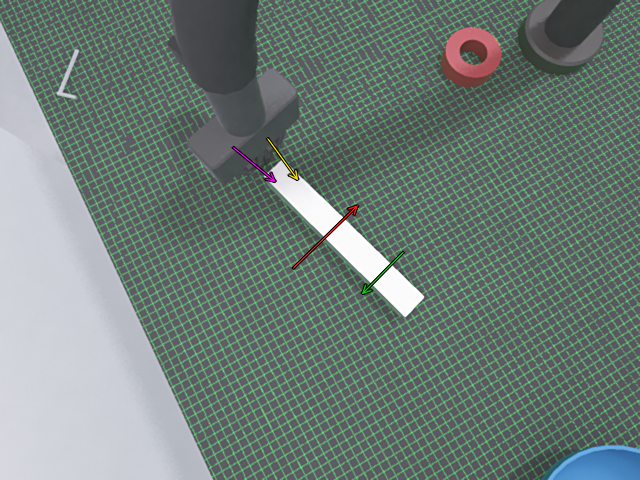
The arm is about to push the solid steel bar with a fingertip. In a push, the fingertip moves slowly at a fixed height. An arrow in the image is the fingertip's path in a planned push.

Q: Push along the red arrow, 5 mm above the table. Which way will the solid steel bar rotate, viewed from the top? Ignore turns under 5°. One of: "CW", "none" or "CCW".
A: CW
